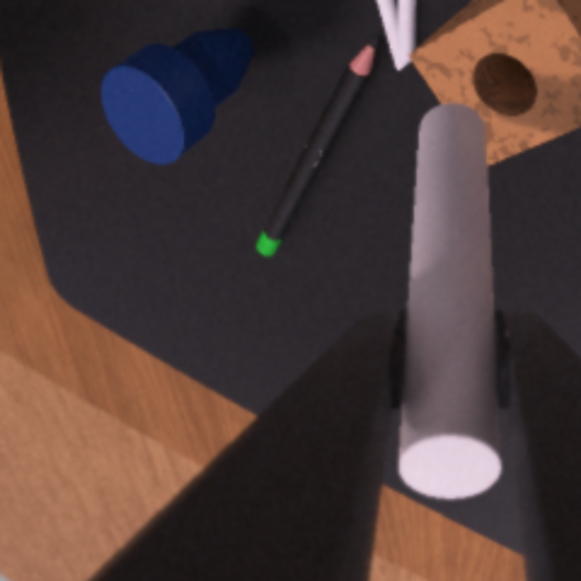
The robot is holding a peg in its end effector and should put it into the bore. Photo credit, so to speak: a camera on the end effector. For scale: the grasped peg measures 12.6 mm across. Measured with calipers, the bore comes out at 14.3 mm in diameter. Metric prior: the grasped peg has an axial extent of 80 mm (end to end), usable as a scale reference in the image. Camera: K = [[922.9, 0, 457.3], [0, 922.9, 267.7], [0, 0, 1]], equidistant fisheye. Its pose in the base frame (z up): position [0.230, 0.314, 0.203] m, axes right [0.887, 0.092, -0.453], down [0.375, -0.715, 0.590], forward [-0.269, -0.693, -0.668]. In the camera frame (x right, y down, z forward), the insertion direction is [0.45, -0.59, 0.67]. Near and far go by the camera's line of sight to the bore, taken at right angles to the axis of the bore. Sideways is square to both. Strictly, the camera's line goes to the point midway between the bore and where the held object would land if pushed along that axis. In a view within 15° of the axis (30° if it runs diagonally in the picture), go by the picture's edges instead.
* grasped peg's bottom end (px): x=452, y=131
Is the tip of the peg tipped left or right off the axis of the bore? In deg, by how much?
left, 21°
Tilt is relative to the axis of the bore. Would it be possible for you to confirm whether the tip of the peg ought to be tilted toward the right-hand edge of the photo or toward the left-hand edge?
It ought to be tilted toward the right-hand edge.
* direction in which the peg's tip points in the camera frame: [0.00, -0.64, 0.77]
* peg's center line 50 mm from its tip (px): x=451, y=308
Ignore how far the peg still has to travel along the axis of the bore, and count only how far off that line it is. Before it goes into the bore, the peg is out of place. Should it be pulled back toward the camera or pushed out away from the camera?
Pulled back
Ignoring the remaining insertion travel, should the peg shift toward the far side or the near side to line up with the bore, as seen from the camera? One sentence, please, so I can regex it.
It should shift toward the near side.
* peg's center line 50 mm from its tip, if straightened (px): x=304, y=291
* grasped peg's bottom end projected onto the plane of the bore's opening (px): x=491, y=90
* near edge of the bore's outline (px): x=524, y=64
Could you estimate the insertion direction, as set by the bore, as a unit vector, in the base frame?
[0.00, 0.00, -1.00]
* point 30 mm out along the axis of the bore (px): x=434, y=160
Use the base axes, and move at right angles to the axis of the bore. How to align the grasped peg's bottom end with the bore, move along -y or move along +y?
+y
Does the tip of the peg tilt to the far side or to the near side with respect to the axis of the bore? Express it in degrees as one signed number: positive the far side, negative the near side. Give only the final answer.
18
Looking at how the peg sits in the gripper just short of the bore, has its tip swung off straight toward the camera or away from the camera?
Its tip has swung 18° away from the camera.
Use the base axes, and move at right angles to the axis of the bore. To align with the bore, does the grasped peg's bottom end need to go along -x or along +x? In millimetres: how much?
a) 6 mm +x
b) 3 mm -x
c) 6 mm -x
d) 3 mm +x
d
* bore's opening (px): x=504, y=85
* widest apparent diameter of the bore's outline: 71 px
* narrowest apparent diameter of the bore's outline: 56 px
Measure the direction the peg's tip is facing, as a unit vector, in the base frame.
[-0.45, -0.08, -0.89]
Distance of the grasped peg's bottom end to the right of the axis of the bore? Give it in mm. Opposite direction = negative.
-1
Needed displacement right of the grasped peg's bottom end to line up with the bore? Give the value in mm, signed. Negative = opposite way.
1
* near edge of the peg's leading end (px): x=470, y=107
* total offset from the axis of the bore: 4 mm
